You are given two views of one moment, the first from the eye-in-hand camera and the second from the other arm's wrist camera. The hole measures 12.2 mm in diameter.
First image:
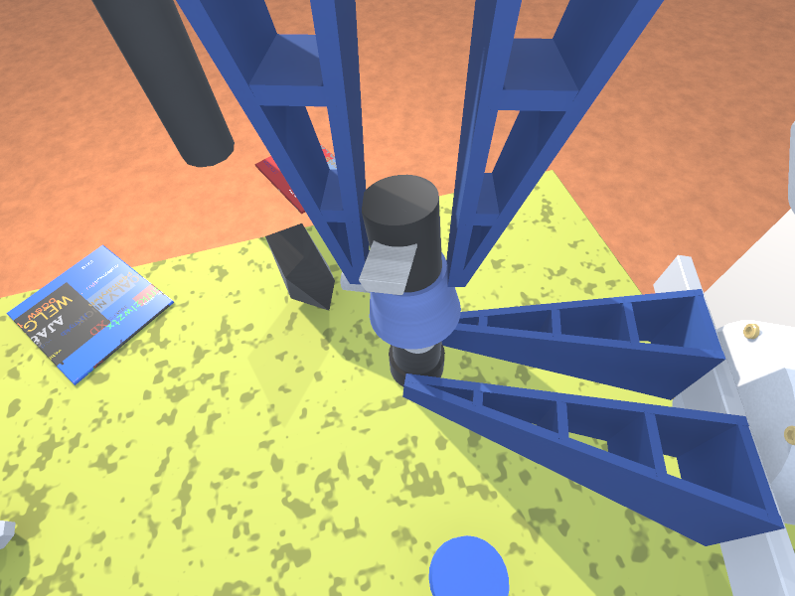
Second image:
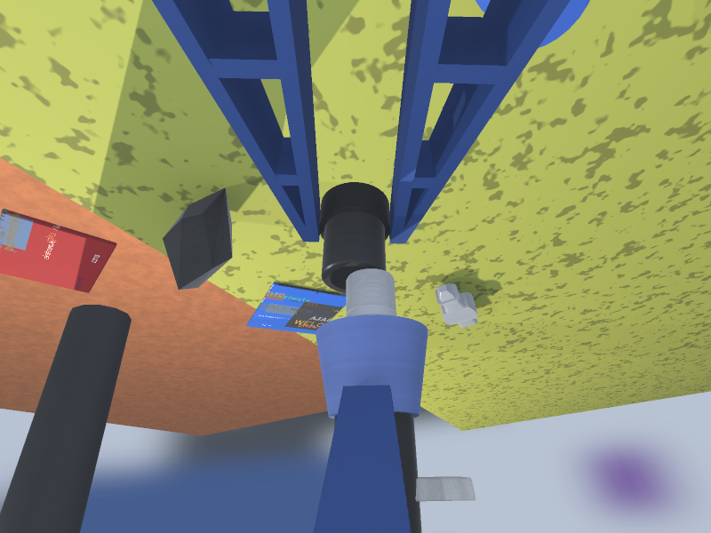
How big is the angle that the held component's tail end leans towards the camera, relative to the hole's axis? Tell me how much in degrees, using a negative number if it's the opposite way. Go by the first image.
0.5
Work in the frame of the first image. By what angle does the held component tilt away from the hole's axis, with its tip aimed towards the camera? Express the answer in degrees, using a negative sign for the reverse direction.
-0.5
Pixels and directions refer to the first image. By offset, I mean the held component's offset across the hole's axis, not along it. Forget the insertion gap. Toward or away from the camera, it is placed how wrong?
Too much toward the camera
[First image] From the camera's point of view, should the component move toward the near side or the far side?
Toward the far side.
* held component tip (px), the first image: (418, 337)
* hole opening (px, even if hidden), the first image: (416, 327)
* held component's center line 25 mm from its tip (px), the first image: (411, 285)
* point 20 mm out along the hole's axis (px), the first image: (416, 286)
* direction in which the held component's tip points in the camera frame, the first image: [0.11, 0.61, 0.79]
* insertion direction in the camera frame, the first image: [0.03, 0.61, 0.79]
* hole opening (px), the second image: (353, 279)
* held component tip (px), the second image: (370, 279)
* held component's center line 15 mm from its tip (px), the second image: (371, 337)
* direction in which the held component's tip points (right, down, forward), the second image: [-0.01, -0.89, 0.45]
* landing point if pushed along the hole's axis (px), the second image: (370, 277)
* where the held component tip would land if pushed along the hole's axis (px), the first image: (418, 338)
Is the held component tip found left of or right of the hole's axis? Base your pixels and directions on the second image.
right
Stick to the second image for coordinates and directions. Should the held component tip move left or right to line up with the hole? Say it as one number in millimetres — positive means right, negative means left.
-4.1
